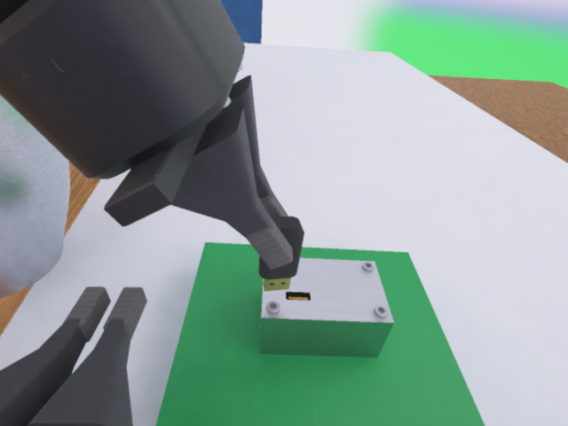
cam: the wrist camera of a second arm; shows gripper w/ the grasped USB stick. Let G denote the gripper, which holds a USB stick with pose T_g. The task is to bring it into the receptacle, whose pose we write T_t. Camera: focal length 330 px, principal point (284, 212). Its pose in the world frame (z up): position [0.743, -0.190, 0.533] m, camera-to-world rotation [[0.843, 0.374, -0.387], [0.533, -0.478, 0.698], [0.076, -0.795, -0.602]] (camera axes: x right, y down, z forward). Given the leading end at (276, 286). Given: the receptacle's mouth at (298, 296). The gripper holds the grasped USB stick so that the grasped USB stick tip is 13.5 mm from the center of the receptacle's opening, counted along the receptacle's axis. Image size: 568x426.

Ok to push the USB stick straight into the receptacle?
No. Tilt the USB stick's upper end 6.8° away from the camera, pivoting on its leading end. Roll it 8.7° clockwise, as seen from its upper end. Move the USB stick 11.4 mm right and 7.2 mm away from the camera. Then slide it straight in.
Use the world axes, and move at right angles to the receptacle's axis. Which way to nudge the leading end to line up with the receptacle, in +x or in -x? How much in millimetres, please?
+x, 7.1 mm
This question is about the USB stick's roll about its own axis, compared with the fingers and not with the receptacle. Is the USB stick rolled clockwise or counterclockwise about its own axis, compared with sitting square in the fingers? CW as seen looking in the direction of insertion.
Counterclockwise
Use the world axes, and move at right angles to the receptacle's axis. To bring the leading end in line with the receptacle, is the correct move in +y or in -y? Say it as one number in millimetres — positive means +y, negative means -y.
11.5
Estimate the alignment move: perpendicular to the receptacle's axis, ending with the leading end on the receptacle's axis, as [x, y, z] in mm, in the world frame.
[7.1, 11.5, 0.0]
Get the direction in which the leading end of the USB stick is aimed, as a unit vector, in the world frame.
[-0.07, 0.10, -0.99]
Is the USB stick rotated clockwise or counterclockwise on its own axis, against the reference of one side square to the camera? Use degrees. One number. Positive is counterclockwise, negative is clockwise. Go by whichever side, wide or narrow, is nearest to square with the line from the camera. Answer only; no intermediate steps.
13.5
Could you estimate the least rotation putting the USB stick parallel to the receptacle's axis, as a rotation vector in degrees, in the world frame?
[-6, -4, 0]
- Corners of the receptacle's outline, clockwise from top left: (285, 291), (310, 292), (310, 300), (286, 299)
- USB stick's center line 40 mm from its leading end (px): (283, 229)
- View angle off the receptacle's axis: 39.3°
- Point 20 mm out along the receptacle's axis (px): (302, 269)
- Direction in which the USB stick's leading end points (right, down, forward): [-0.08, 0.72, 0.69]
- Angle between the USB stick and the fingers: 33.1°
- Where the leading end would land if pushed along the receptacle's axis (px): (274, 304)
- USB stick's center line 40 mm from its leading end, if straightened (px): (282, 221)
